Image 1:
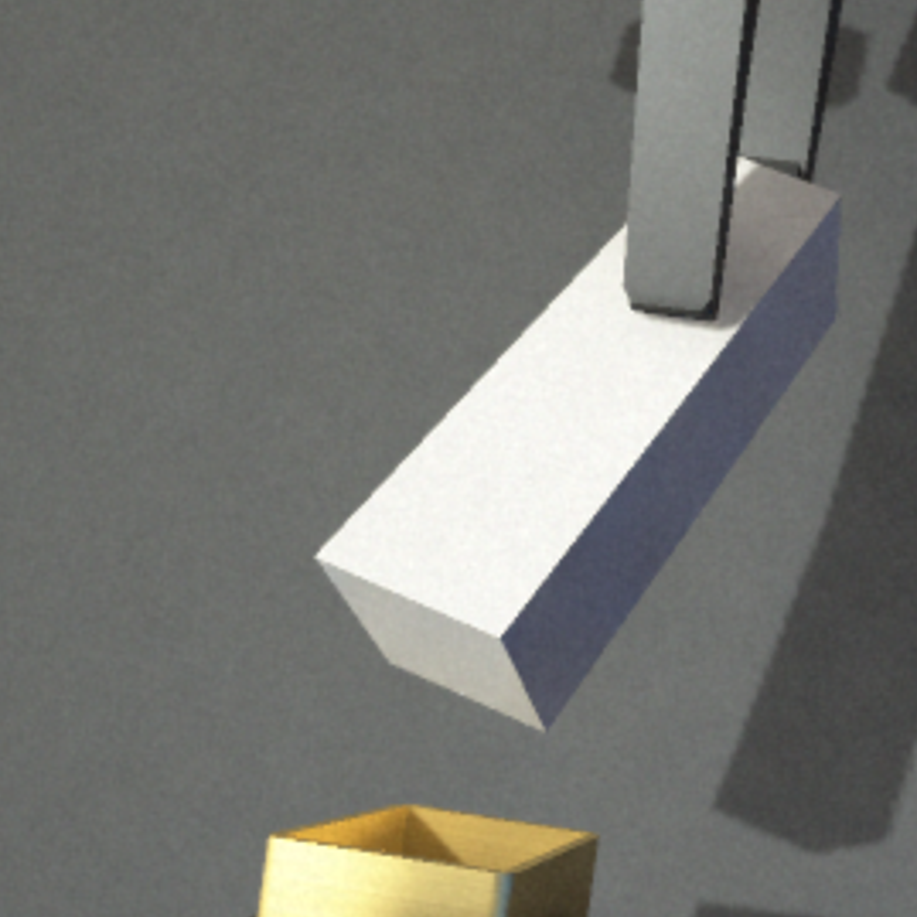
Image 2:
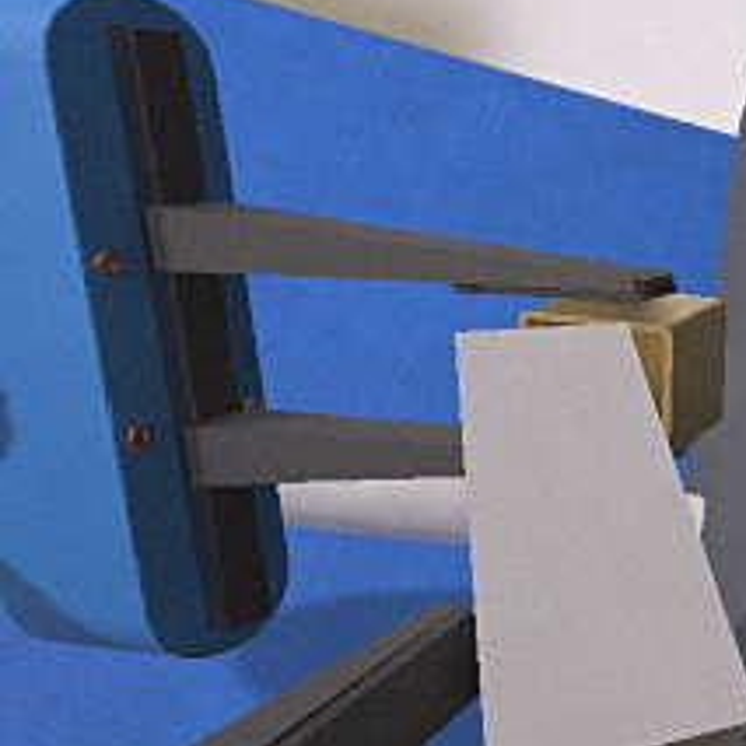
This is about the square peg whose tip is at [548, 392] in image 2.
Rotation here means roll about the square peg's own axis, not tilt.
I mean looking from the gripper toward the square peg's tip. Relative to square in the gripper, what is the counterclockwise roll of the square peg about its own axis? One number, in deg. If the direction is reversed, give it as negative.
-5
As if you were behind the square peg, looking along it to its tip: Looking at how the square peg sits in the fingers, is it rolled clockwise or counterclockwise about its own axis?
clockwise
